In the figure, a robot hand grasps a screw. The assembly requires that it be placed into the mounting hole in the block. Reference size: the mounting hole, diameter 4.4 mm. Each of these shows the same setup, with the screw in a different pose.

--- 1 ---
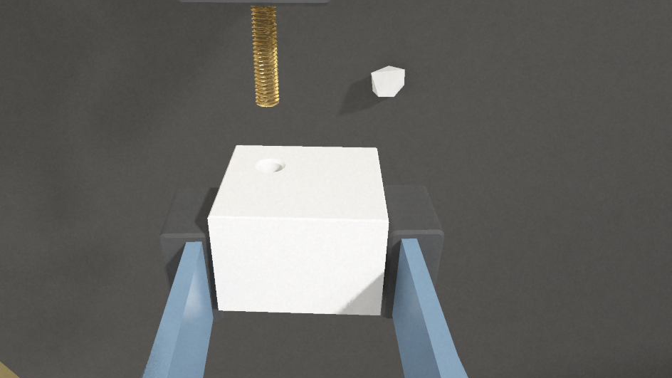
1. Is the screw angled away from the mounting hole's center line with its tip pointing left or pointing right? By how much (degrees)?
0 deg
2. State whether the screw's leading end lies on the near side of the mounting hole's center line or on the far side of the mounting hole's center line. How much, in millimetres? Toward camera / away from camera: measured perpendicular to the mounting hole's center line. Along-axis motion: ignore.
0.0 mm

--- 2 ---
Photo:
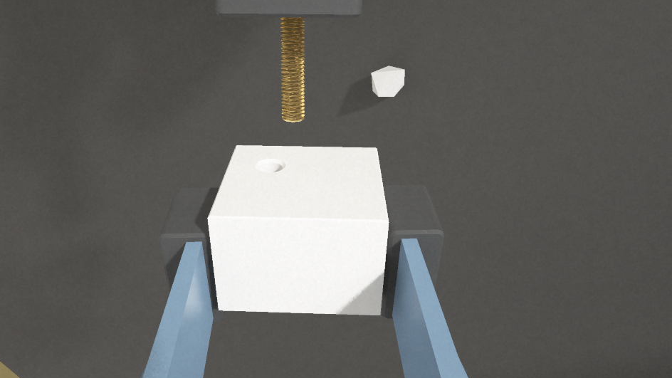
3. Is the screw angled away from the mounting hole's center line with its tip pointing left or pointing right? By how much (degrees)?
left, 1 deg
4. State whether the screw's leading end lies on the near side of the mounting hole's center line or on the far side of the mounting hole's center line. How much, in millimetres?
far side, 0.3 mm

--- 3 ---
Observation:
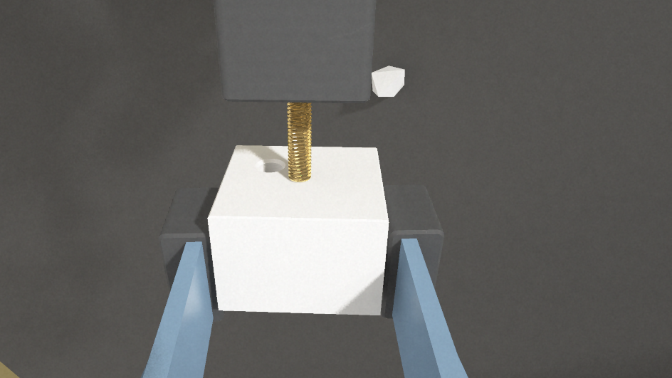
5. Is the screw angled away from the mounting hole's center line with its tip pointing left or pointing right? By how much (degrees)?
0 deg
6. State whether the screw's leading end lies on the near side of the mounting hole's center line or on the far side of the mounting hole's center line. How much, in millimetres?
near side, 5.1 mm

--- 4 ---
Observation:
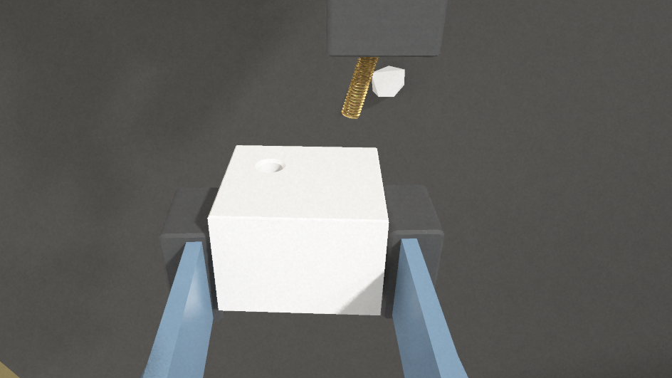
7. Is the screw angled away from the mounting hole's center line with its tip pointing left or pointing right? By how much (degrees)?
left, 15 deg
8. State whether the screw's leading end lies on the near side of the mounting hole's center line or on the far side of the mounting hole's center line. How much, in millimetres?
far side, 20.0 mm

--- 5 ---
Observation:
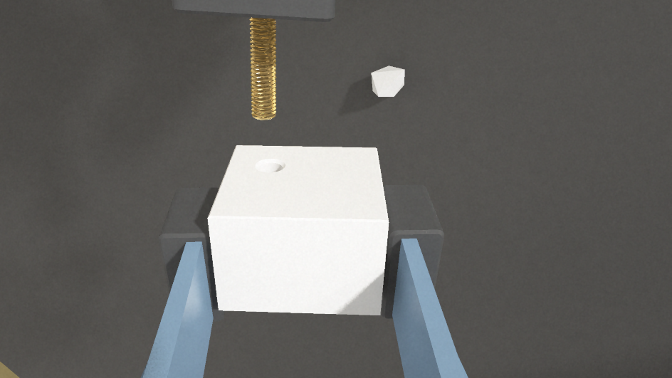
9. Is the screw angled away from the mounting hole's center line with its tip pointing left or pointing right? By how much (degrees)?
left, 2 deg
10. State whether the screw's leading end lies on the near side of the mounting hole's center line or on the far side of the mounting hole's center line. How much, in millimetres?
near side, 4.3 mm

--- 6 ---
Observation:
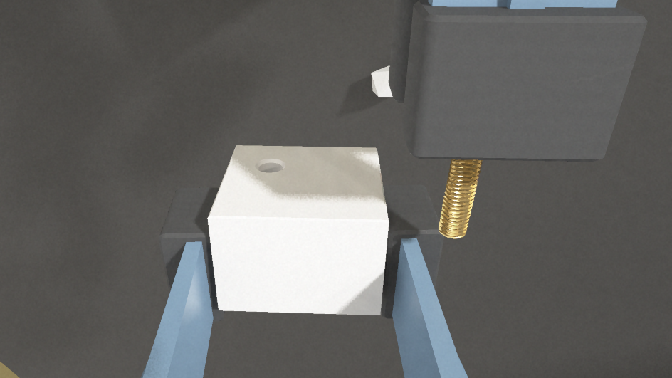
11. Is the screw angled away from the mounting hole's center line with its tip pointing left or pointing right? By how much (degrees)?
left, 1 deg
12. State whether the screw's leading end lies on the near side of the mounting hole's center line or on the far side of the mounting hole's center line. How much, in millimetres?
near side, 19.0 mm

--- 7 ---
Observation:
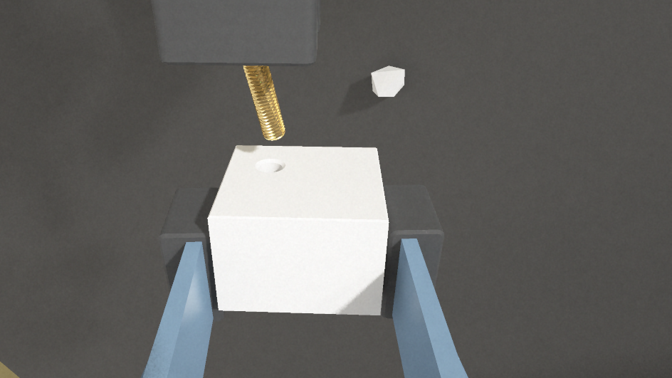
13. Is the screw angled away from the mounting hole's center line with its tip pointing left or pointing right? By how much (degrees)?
right, 11 deg
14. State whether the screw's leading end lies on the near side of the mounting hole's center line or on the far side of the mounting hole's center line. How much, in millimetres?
near side, 0.5 mm

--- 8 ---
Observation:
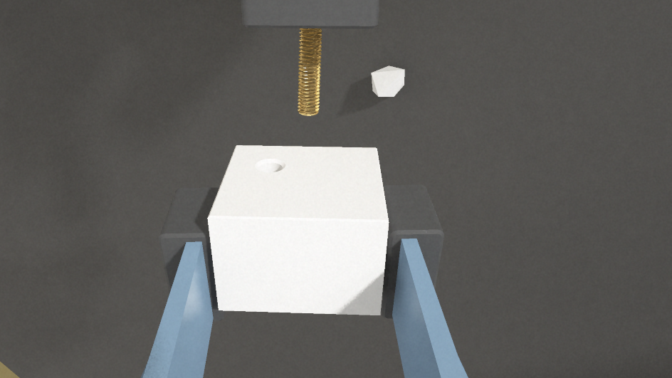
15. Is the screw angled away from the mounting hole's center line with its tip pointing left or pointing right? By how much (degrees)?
left, 2 deg
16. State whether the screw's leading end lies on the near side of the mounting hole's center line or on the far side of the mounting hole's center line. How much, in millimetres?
far side, 7.1 mm
